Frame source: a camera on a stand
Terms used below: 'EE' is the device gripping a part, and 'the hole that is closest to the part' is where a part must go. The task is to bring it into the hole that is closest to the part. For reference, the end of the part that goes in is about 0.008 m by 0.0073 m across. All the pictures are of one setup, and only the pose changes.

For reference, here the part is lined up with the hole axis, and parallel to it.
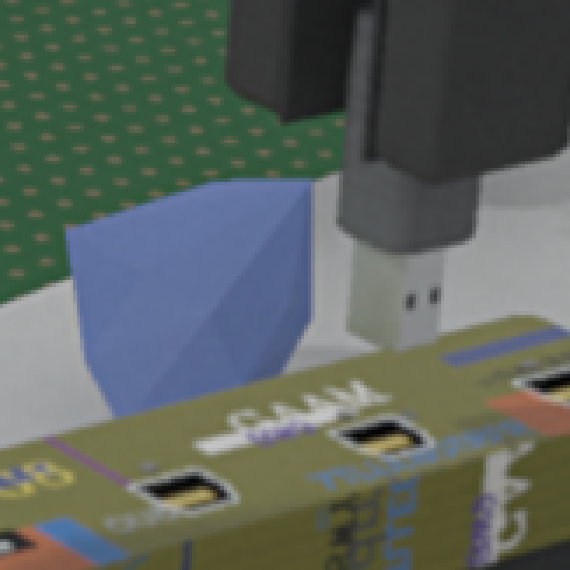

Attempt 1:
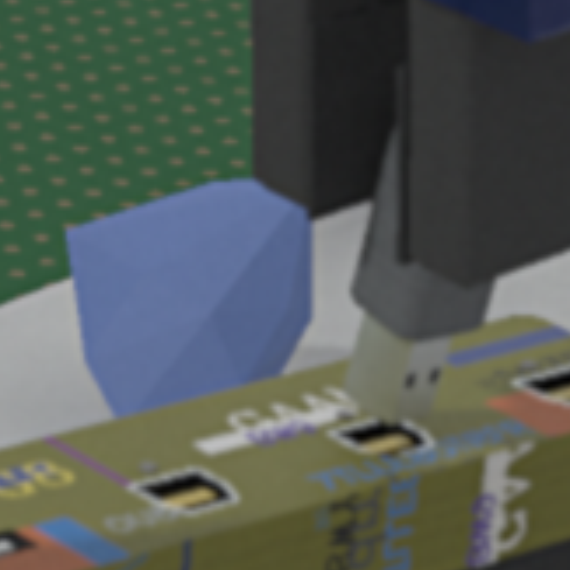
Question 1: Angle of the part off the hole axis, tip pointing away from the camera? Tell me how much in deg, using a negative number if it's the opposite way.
6

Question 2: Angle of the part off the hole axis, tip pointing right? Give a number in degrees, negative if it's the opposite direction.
-9
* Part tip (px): [389, 405]
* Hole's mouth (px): [385, 438]
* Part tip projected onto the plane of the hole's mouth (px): [386, 432]
